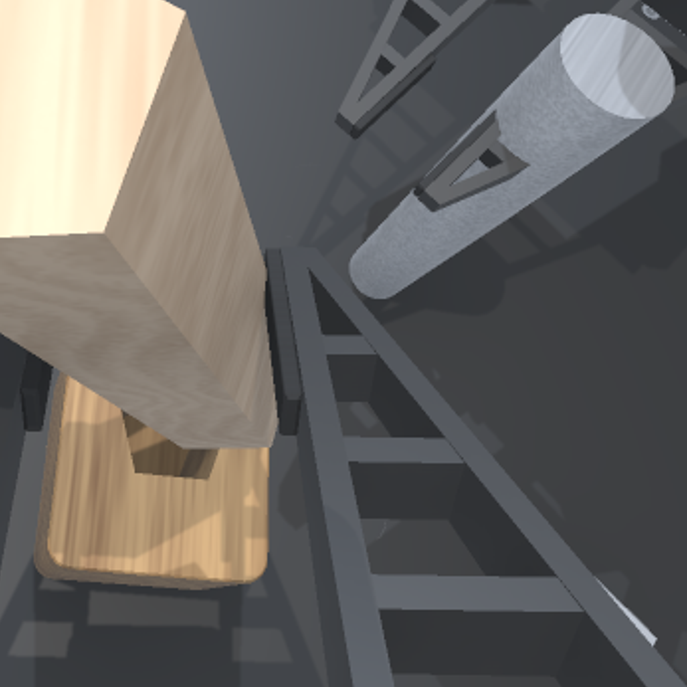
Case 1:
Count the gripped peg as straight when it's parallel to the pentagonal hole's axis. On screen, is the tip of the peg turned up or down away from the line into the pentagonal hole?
up
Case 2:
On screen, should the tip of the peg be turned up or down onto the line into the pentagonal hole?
down
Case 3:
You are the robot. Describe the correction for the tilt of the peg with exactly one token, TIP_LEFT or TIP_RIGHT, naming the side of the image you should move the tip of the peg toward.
TIP_LEFT
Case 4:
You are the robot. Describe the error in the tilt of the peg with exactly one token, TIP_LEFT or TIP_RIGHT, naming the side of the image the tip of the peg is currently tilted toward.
TIP_RIGHT
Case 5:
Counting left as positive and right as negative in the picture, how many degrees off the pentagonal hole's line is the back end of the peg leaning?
22°
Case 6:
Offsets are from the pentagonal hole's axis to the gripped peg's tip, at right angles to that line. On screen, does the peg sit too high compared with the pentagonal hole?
No
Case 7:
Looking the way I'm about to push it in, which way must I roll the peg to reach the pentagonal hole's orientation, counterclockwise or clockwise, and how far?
Clockwise, 3°.
